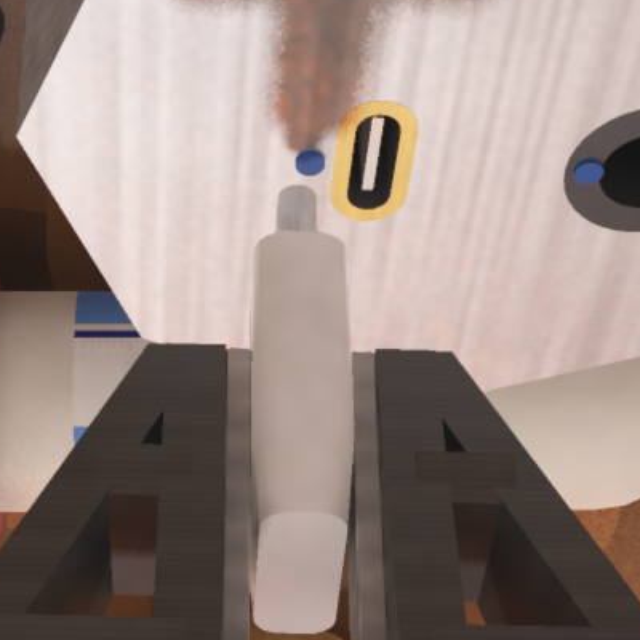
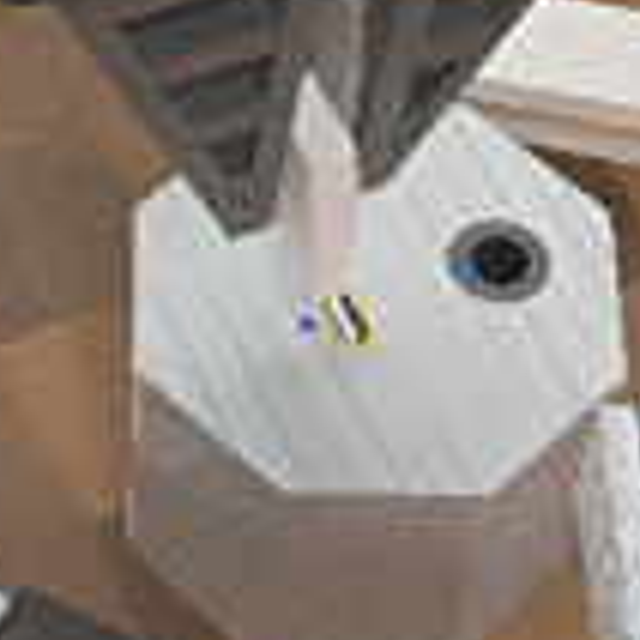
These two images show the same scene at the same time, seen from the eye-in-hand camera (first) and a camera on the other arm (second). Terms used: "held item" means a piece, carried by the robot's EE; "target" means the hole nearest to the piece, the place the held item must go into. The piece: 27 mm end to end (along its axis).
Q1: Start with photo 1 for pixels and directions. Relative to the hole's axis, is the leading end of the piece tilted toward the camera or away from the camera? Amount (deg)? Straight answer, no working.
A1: away, 1.5 deg

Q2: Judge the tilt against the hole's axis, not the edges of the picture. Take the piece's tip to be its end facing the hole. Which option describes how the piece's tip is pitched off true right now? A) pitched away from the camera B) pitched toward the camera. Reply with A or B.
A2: A

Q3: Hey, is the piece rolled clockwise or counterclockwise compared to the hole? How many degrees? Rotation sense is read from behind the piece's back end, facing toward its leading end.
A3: counterclockwise, 1.2 deg

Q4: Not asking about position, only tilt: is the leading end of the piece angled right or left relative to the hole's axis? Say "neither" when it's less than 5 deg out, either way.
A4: neither

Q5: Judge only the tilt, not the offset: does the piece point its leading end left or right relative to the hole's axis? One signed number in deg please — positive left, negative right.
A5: -1.2

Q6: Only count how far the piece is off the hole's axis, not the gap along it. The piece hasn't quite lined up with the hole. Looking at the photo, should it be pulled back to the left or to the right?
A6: It should be pulled back to the right.

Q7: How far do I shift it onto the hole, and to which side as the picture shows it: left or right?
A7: 5.5 mm to the right

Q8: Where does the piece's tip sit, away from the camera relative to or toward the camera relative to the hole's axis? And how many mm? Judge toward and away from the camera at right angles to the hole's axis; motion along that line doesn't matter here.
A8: toward, 1.0 mm

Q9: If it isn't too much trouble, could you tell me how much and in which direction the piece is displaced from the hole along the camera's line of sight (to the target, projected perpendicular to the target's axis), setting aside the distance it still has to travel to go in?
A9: 1.0 mm toward the camera

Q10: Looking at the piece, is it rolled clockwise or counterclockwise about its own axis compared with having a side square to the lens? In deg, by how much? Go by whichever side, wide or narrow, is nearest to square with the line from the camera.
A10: clockwise, 3.6 deg
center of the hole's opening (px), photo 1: x=373, y=163
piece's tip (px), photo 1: x=294, y=228
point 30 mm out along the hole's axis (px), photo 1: x=402, y=530
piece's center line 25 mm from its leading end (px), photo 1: x=298, y=541
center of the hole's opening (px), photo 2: x=343, y=312
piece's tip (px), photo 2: x=300, y=290
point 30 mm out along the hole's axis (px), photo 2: x=369, y=133
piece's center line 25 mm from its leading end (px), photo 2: x=310, y=135
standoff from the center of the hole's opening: 6.5 mm
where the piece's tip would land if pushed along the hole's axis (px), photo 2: x=295, y=326
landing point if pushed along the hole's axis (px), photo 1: x=291, y=157

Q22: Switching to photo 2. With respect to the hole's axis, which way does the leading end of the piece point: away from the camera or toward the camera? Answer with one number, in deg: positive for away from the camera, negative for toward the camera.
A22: -0.5
